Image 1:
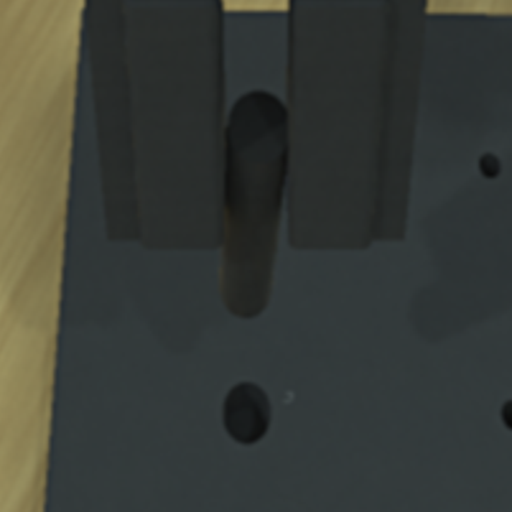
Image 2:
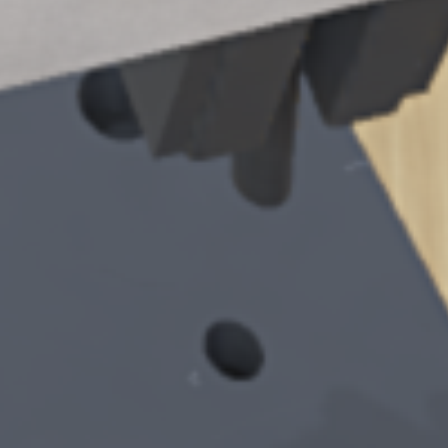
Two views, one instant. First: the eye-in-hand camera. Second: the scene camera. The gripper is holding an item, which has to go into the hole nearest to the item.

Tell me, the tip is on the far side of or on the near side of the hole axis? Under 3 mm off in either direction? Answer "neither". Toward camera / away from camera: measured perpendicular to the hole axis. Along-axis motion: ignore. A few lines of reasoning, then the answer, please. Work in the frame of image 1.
Image 1: tip at x=245, y=285, hole at x=246, y=412
Image 2: tip at x=261, y=177, hole at x=233, y=350
Let g be the gap along the axis, d the offset away from image 1's camera, and s the offset to the right in image 1
s ≈ -0.6 mm
In image 1 it looks 14.4 mm out along the axis: 0.41 g + 0.91 d = 14.4
In image 2 it looks 18.6 mm out along the axis: 0.6 g - 0.73 d - 0.33 s = 18.6
Solving: g = 32.2 mm, d = 1.3 mm
Final answer: neither
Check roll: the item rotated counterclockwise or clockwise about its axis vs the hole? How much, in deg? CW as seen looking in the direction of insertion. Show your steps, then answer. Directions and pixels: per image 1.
Across its tip, its midline runs from x=219, y=284 to x=272, y=285
Matched to the hole, that would run from x=219, y=284 to x=272, y=285
So it's rolled about 0°
Final answer: 0 degrees
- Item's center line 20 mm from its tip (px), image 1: x=254, y=188
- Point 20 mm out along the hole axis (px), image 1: x=249, y=344
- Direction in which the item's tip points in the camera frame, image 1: [-0.05, 0.51, 0.86]
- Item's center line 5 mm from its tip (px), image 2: x=263, y=147
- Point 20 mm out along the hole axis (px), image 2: x=244, y=241
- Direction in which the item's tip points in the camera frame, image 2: [0.07, 0.60, 0.80]
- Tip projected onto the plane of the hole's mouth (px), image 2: x=242, y=357
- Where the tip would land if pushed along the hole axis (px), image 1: x=242, y=403
